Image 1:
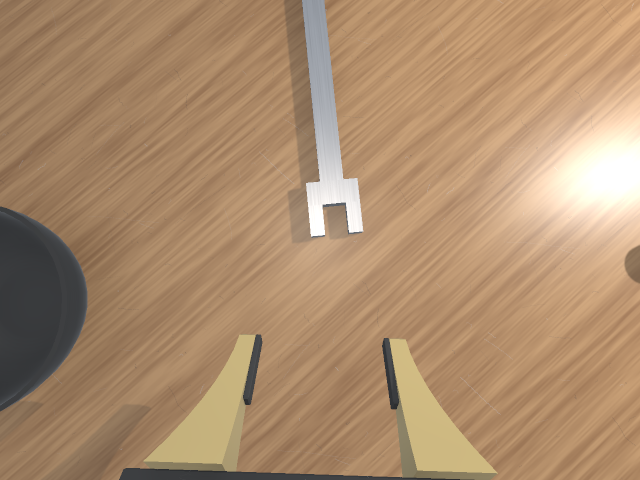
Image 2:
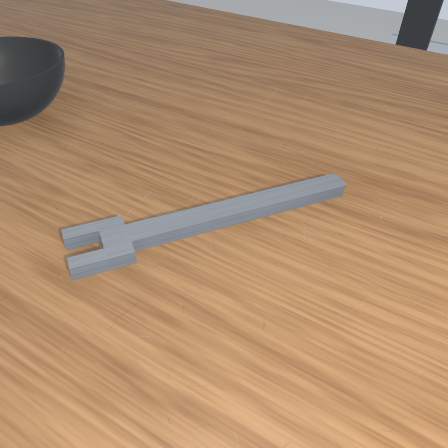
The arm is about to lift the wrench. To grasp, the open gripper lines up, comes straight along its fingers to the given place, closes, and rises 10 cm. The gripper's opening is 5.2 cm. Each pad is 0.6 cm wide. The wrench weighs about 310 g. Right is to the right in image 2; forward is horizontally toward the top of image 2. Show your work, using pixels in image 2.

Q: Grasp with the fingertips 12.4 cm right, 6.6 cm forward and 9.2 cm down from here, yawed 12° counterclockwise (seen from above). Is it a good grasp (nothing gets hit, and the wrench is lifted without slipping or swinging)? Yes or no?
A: Open fingertips: [168, 181] and [196, 220]
Their height above the table: 0.4 cm
Way in: a finger hits the wrench at [184, 218].
Answer: No
